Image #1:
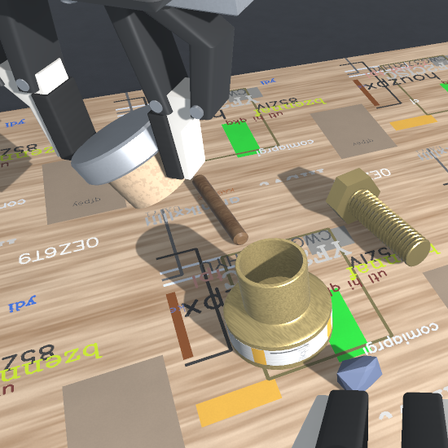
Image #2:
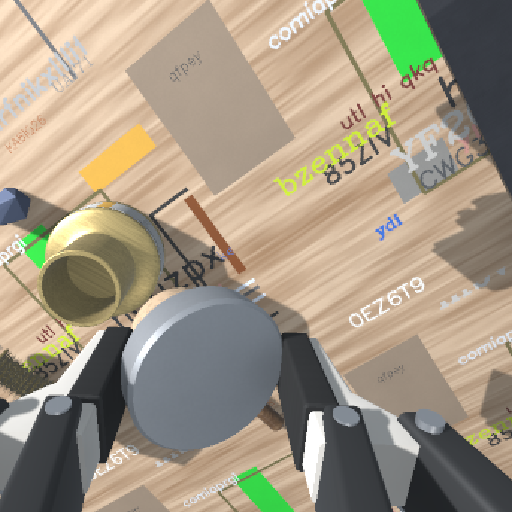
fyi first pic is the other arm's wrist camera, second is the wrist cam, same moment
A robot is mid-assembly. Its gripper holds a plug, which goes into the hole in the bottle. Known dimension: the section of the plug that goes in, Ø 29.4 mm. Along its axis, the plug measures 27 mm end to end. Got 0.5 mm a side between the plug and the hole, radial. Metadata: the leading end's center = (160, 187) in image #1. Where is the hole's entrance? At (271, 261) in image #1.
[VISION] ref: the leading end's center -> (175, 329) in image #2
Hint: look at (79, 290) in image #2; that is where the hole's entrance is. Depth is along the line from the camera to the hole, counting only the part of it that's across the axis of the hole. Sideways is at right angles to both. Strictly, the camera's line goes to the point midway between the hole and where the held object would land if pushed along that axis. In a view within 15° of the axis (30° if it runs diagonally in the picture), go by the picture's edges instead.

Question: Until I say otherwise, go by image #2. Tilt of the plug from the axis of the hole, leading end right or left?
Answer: Left

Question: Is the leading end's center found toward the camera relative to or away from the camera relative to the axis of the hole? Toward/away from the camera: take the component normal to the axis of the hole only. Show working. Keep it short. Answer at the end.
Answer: Image #2: leading end at (175, 329), hole at (79, 290)
Image #1: leading end at (160, 187), hole at (271, 261)
Let g be the gap along the axis, d the offset away from image #2's camera, and s the offset to the right in image #2
s ≈ 35.5 mm
In image #2 it looks -8.8 mm out along the axis: 0.51 g + 0.84 d - 0.19 s = -8.8
In image #1 it looks -41.3 mm across the axis (right is positive): 0.83 d - 0.56 s = -41.3
Solving: g = 38.5 mm, d = -25.8 mm
Answer: Toward

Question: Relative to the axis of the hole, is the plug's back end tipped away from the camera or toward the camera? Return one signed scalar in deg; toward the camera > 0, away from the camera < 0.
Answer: 15
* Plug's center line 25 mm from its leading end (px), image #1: (118, 138)
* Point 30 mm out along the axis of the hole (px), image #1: (263, 212)
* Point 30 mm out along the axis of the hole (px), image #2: (46, 326)
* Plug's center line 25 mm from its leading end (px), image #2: (210, 374)
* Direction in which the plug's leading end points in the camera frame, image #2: [-0.42, -0.28, 0.86]
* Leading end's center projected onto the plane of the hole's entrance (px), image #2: (186, 282)
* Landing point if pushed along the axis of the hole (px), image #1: (181, 252)
